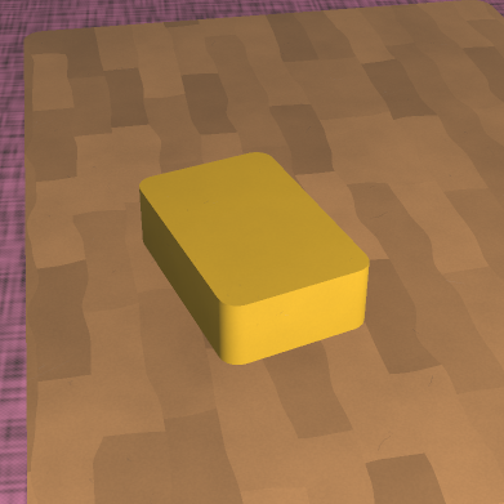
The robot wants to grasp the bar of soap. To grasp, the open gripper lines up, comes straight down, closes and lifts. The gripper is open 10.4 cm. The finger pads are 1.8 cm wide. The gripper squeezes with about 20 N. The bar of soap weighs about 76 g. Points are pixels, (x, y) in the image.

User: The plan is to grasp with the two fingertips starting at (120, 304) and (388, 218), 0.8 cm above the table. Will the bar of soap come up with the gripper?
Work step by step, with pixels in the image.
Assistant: Way in: clear.
The fingers overlap it by 1.5 cm from their tips.
Width at the pads: 5.1 cm
Once gripped, the pads press on it head-on.
Weight: about 76 g
Center of mass: (247, 249), 0.4 cm horizontally from the middle of where it's gripped
The pads can hold that.
Answer: Yes.
